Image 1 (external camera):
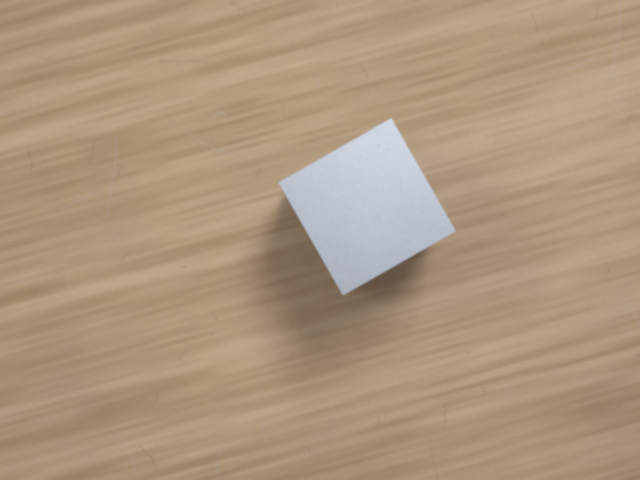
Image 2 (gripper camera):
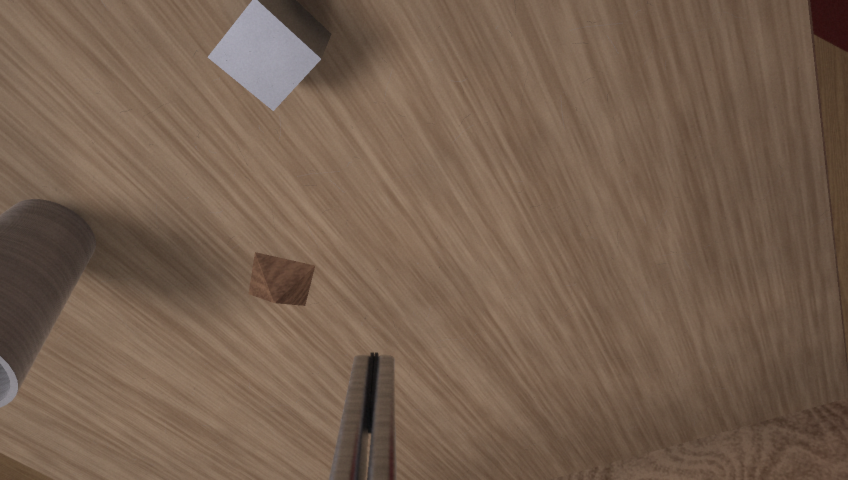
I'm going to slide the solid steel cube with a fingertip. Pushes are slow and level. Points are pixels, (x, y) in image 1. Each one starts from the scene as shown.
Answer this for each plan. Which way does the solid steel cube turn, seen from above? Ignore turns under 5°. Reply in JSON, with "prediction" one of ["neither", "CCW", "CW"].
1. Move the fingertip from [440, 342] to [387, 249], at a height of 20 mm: {"prediction": "neither"}
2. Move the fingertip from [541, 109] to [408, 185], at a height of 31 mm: {"prediction": "neither"}
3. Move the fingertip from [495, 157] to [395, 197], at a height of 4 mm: {"prediction": "neither"}
